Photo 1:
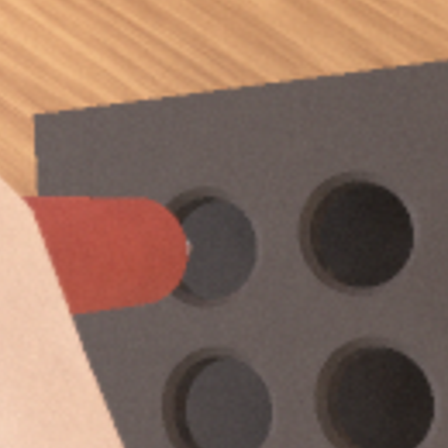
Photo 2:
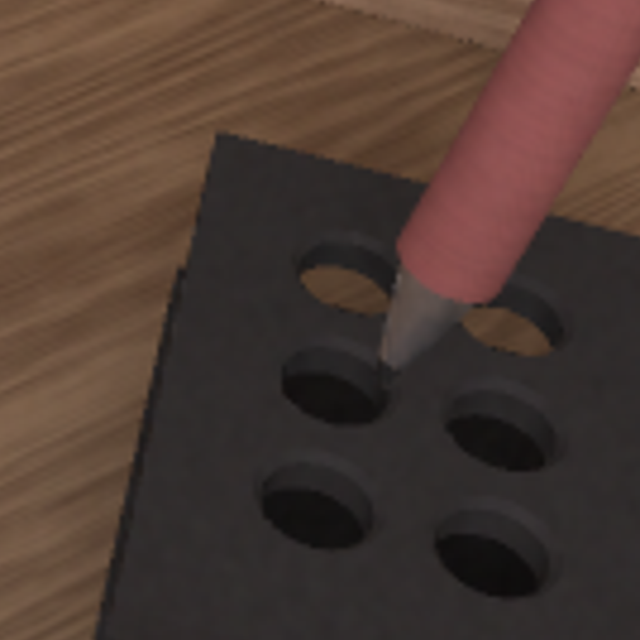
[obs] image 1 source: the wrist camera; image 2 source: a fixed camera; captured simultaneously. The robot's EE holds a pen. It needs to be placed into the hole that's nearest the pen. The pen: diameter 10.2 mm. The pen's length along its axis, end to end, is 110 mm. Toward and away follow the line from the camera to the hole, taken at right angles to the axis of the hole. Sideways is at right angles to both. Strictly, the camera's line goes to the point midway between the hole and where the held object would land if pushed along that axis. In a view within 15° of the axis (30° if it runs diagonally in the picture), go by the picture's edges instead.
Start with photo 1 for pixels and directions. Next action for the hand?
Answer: Tilt the pen's rear end 6° toward the top of the picture and 6° further from the camera, pivoting on its leading end. Move the pen 0.6 mm toward the top of the picture and 3.6 mm further from the camera. Then guide it straight in.
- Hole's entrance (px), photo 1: (205, 246)
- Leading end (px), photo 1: (187, 246)
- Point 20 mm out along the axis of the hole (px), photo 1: (134, 223)
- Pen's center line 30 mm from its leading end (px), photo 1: (88, 254)
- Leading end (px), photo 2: (376, 387)
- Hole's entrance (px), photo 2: (319, 499)
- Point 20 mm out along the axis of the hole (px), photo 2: (372, 356)
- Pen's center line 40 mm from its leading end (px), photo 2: (565, 65)
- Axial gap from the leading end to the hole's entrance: 13.5 mm
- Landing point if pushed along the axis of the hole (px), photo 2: (341, 481)
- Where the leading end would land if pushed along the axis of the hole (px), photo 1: (233, 261)
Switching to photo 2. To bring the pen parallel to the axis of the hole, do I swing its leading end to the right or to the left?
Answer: Right
